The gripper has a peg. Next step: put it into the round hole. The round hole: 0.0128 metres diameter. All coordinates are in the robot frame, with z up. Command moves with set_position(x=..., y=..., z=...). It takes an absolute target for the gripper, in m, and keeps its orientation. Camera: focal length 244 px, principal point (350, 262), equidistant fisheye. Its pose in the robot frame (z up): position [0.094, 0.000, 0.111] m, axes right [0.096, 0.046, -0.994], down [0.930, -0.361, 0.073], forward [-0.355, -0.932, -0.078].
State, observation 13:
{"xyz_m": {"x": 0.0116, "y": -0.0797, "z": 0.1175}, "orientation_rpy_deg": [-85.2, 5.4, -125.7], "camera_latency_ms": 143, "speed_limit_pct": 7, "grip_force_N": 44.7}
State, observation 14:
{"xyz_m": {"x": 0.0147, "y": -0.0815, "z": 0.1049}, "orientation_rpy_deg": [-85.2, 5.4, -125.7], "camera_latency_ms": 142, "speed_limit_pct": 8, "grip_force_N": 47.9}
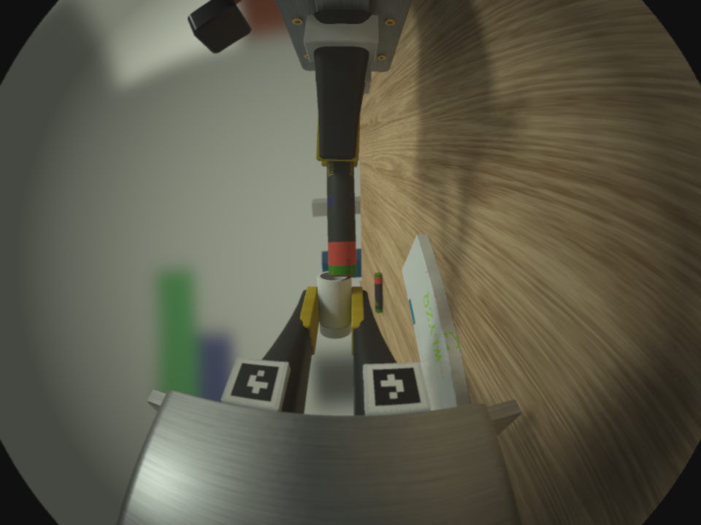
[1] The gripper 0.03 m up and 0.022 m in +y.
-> set_position(x=0.0147, y=-0.0595, z=0.1349)
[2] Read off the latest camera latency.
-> 142 ms
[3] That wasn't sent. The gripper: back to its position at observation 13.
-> set_position(x=0.0116, y=-0.0797, z=0.1175)
